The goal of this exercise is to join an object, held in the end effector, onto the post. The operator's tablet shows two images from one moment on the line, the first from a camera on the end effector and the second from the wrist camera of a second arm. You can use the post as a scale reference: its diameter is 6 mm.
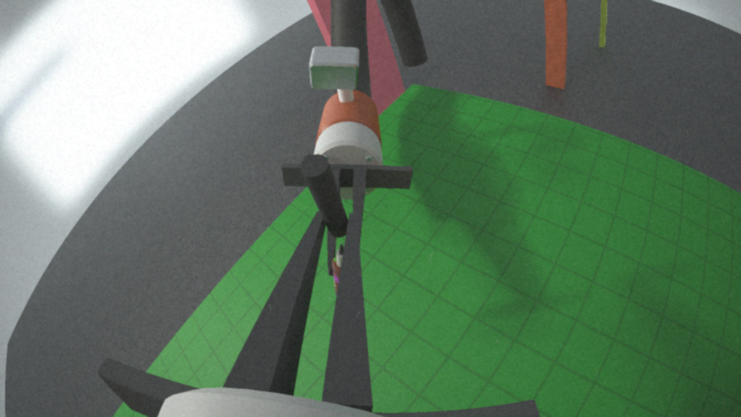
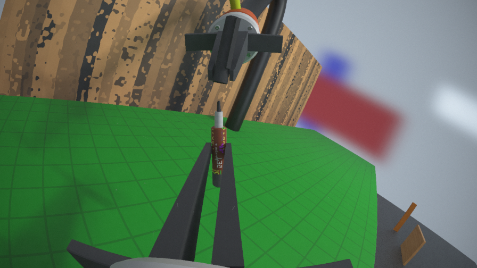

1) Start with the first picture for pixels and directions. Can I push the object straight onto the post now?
No. Tilt the object's rear end 10° to the right and 5° away from the viewer, pivoting on its leading end. Move the object 0.6 mm to the right and 2.3 mm toward the viewer. Then guide it straight on.
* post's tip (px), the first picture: (341, 245)
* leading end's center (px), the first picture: (339, 228)
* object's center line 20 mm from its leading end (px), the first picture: (330, 205)
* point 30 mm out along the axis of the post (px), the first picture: (340, 208)
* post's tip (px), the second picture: (218, 100)
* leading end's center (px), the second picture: (219, 82)
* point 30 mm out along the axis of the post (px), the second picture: (219, 55)
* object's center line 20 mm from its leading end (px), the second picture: (225, 53)
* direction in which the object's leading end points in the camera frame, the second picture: [-0.19, 0.97, 0.16]
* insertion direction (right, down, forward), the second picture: [-0.02, 0.97, 0.26]
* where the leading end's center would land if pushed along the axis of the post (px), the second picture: (219, 101)
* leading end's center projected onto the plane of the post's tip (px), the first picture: (340, 241)

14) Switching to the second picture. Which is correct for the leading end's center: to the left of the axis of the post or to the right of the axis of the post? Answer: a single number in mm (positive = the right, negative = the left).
0.6

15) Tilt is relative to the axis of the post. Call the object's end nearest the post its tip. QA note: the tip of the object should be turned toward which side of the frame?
Right
